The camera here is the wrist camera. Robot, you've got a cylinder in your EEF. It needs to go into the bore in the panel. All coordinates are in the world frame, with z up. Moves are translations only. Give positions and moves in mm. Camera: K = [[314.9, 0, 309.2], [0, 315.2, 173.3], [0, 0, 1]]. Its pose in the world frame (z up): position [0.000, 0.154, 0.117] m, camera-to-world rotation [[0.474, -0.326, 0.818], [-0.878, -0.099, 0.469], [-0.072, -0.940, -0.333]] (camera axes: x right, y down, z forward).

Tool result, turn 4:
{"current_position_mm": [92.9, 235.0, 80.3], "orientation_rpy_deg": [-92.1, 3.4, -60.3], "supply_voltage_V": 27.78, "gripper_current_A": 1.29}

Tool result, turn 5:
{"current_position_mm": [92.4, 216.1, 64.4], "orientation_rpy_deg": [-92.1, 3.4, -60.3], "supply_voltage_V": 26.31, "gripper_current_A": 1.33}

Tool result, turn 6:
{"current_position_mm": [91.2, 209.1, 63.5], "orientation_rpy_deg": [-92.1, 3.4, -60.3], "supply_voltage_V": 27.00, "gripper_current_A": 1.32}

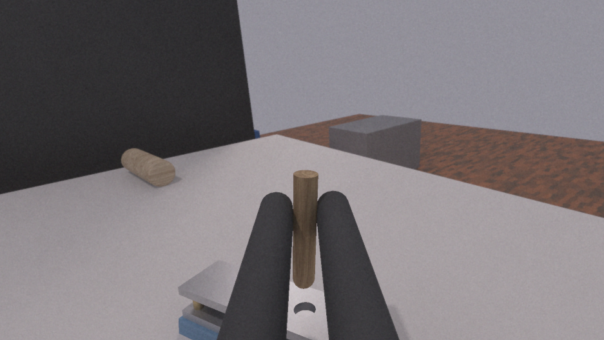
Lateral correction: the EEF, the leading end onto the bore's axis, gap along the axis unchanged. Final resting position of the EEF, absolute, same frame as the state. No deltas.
[91.2, 209.1, 63.5]

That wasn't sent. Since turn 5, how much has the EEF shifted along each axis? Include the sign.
[-1.2, -7.0, -0.9]

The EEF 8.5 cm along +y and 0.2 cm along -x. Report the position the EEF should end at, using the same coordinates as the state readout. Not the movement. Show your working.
Now at [91.2, 209.1, 63.5]
Move by [-2.0, 85.0, 0.0]
x: 91.2 - 2.0 = 89.2
y: 209.1 + 85.0 = 294.1
z: 63.5 + 0.0 = 63.5
Answer: [89.2, 294.1, 63.5]
